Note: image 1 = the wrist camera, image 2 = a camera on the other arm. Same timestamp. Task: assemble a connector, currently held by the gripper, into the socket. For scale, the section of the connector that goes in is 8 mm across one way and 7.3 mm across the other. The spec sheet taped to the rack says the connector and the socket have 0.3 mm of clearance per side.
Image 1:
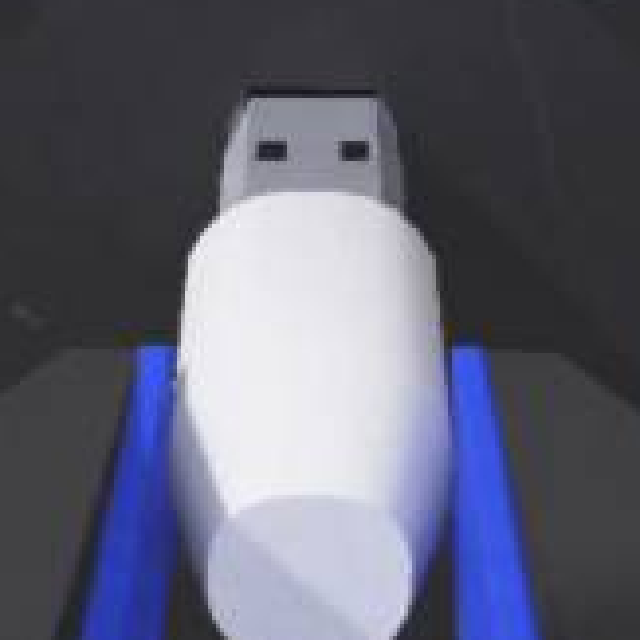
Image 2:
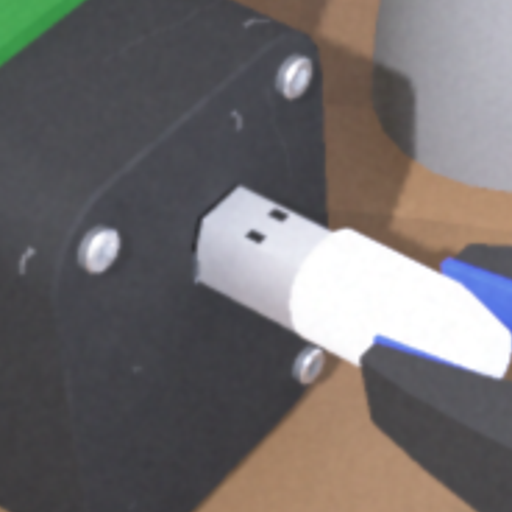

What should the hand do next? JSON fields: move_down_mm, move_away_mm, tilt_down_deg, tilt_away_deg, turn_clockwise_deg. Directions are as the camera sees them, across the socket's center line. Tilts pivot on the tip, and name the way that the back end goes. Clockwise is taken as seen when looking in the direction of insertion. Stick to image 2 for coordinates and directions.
{"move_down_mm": 0.1, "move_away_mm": 0.0, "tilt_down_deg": 0, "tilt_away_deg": 0, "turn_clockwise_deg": 0}
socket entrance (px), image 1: (311,168)
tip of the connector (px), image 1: (312,169)
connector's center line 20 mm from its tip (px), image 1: (310,403)
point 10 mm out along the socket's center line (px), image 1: (309,274)
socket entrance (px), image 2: (220,229)
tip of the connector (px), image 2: (222,229)
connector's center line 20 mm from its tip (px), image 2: (390,316)
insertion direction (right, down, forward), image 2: [-0.83, -0.39, 0.41]
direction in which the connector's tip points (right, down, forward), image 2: [-0.83, -0.39, 0.41]
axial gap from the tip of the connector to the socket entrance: 0.2 mm
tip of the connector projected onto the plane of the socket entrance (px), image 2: (220,228)
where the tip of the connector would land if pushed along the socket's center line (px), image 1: (312,168)
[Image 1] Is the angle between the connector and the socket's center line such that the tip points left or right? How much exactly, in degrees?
0°
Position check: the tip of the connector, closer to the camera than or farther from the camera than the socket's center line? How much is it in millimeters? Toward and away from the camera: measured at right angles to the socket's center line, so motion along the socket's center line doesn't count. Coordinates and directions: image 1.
0.0 mm
